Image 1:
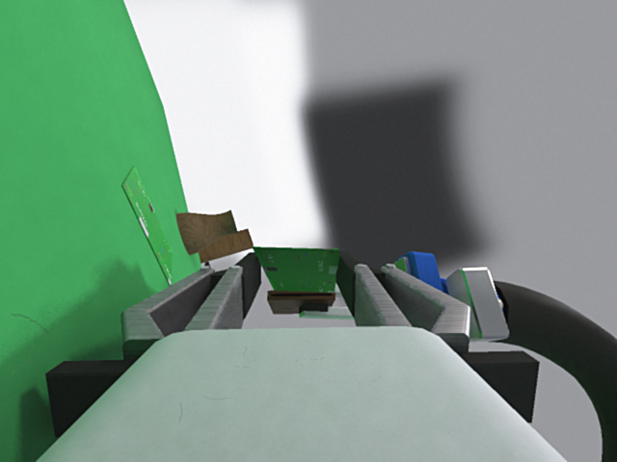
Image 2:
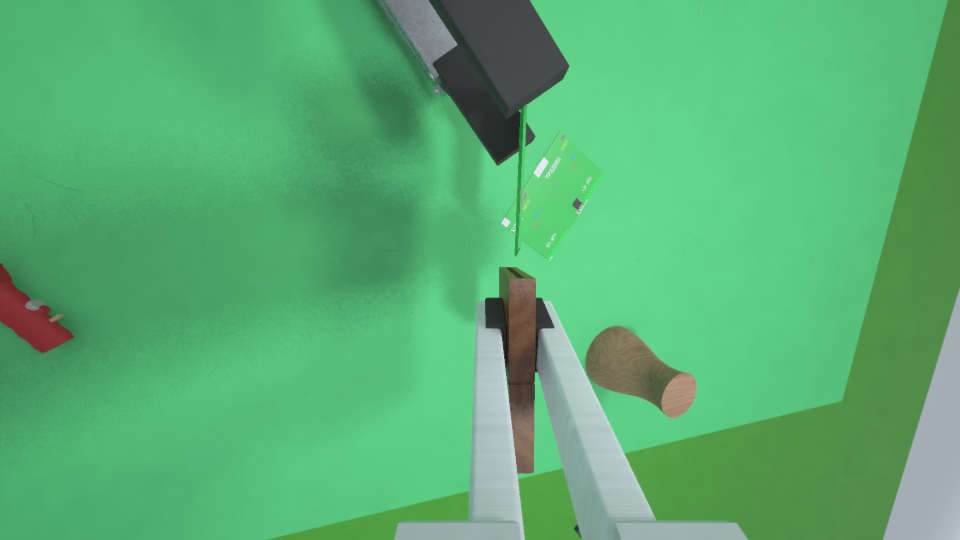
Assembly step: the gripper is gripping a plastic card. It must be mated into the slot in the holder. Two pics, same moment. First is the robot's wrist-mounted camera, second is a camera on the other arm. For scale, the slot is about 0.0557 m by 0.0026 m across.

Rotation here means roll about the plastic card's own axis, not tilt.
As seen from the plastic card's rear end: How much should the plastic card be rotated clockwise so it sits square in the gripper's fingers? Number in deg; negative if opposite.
-5
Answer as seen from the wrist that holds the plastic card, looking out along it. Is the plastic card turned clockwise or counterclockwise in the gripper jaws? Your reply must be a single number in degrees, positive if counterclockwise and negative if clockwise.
-5
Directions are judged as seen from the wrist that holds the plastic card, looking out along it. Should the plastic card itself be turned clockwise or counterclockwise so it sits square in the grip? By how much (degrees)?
counterclockwise, 5°
